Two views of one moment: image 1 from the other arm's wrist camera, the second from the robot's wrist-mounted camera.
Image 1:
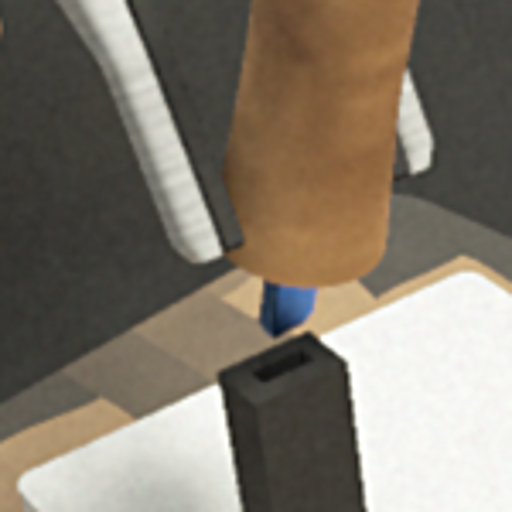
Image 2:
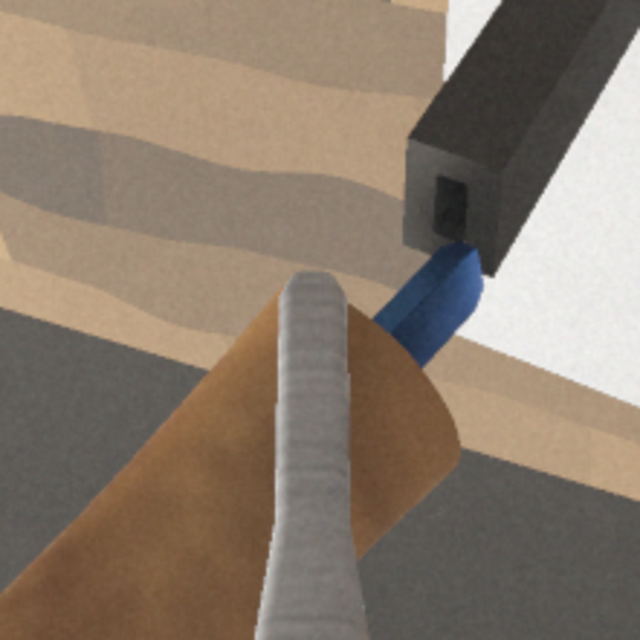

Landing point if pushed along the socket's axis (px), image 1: (286, 345)
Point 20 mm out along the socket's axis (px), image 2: (320, 413)
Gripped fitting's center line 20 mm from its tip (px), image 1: (310, 159)
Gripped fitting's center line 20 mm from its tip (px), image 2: (282, 465)
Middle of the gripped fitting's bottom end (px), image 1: (284, 327)

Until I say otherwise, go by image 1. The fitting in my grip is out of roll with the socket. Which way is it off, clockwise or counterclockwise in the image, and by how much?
Counterclockwise, by 9.6°.

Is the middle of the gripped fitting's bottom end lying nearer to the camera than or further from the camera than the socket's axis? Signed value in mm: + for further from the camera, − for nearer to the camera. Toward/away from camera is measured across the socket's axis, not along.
3

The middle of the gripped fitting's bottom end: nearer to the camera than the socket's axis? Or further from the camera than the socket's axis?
Further
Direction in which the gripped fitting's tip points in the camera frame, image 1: [-0.21, 0.70, 0.68]

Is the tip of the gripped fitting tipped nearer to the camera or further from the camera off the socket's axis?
Further
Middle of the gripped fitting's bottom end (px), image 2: (472, 264)
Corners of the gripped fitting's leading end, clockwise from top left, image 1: (263, 331), (294, 315), (304, 324), (273, 339)

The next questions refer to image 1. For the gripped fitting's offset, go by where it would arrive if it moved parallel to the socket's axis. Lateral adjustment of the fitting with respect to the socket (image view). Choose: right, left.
Left

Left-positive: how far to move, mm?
1 mm

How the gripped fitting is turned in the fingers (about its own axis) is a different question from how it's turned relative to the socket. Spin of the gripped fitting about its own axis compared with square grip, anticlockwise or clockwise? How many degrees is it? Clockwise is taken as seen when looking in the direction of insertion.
Anticlockwise, 8.7°
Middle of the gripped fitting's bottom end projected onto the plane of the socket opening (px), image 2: (484, 244)
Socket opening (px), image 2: (450, 209)
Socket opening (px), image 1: (282, 366)
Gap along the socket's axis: 2 mm
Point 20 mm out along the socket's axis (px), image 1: (254, 183)
